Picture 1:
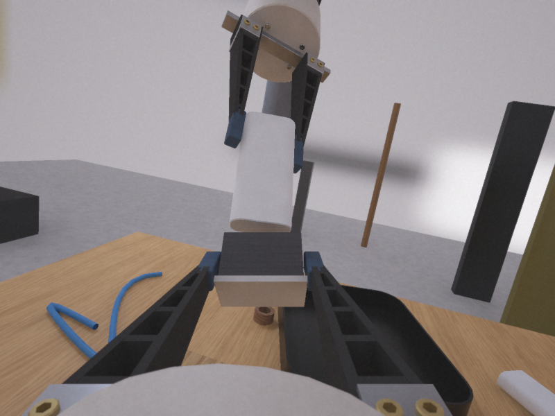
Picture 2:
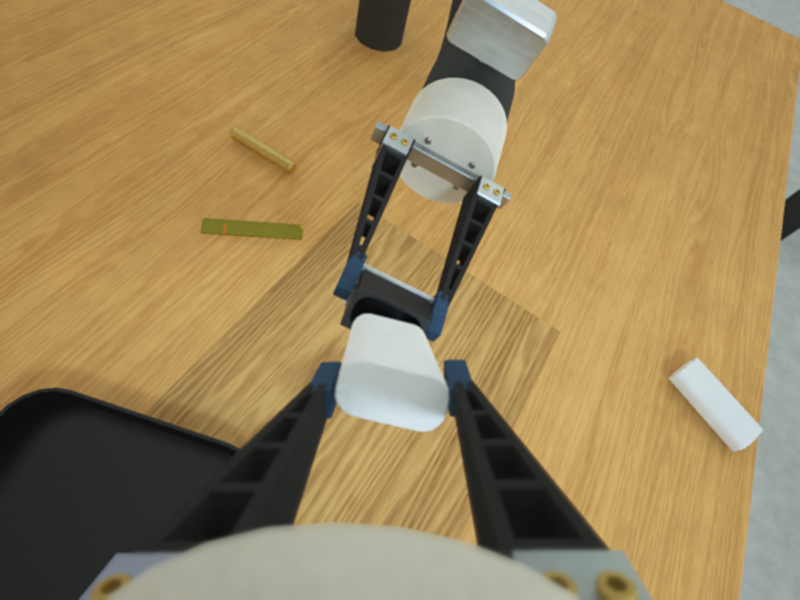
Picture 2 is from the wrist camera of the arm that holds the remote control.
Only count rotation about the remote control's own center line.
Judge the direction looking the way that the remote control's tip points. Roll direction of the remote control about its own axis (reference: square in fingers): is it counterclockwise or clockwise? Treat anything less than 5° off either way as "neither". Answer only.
Clockwise
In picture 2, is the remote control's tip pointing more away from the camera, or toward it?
Away
